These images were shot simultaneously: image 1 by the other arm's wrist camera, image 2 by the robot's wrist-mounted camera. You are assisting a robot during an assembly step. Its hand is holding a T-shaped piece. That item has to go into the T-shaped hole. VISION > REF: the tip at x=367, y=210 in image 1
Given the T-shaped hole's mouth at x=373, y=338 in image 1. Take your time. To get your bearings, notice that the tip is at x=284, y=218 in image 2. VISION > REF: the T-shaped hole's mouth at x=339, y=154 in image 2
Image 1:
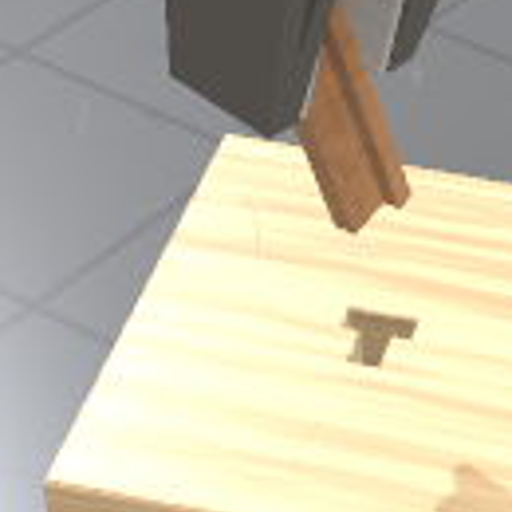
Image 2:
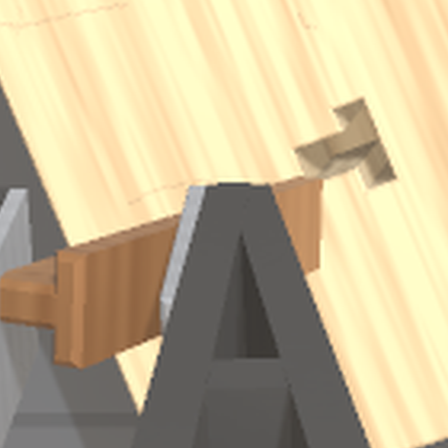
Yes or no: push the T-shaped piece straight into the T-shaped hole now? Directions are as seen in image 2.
No. Swing the T-shaped piece's rear end 12° right and 8° down in the image, pivoting on its tip. Twist it 22° counterclockwise, as seen from its rear end. Then push it straight in.

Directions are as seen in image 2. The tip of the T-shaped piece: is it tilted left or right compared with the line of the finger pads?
Right
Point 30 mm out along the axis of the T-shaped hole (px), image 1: x=366, y=136
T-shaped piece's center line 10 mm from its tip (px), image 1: x=342, y=147
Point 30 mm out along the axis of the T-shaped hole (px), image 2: x=251, y=261
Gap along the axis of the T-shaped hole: 19.6 mm
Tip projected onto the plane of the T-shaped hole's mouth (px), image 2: x=337, y=153
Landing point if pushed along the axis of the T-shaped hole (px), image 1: x=371, y=338

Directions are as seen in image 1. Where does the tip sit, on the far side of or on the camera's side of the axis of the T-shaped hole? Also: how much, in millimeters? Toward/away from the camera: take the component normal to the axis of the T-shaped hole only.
0.0 mm
